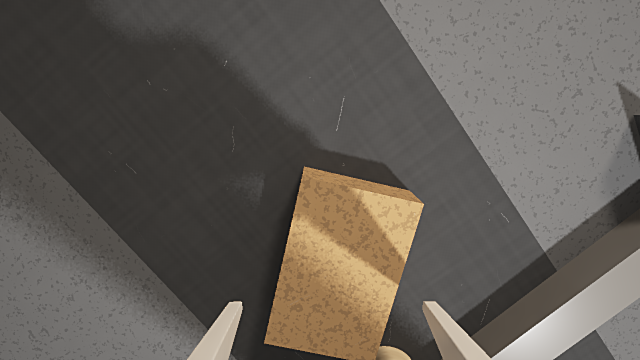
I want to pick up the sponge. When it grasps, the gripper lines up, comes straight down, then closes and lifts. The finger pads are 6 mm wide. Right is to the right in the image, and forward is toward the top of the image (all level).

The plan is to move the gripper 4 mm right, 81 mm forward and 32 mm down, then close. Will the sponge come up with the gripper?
No

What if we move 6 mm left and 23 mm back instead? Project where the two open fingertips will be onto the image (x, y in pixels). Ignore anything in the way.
(232, 342) and (408, 341)

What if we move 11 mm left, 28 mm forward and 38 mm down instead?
(236, 233) and (391, 233)

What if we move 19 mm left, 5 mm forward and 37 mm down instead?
(225, 266) and (377, 266)

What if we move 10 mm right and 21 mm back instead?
(261, 338) and (437, 338)

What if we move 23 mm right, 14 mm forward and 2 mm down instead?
(283, 281) and (464, 281)

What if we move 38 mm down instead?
(254, 272) and (405, 272)

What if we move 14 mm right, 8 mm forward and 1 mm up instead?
(266, 293) and (449, 293)
